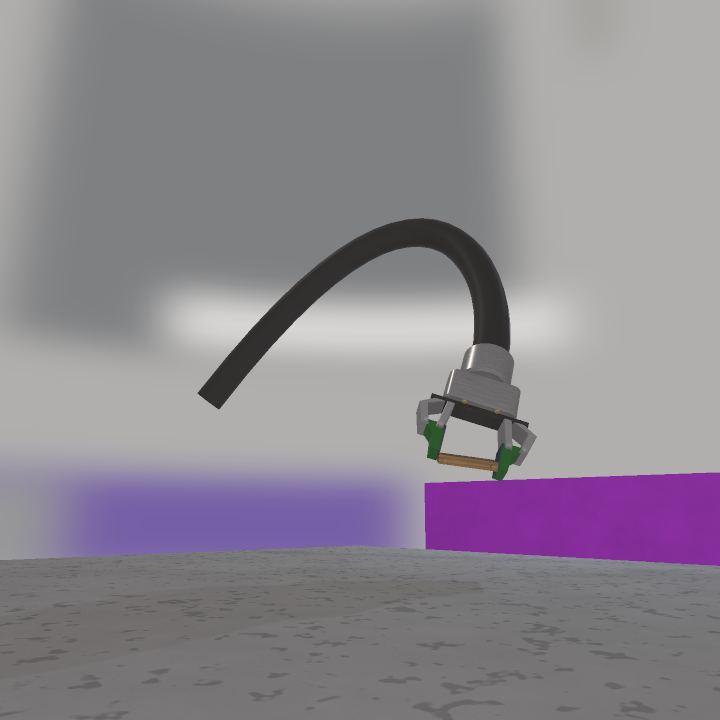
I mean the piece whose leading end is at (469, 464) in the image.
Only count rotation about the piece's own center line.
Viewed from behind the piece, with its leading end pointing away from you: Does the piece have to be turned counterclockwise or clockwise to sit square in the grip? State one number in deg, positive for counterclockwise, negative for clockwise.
10

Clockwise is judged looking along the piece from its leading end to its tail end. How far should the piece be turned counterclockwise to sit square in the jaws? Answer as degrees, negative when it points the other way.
-10
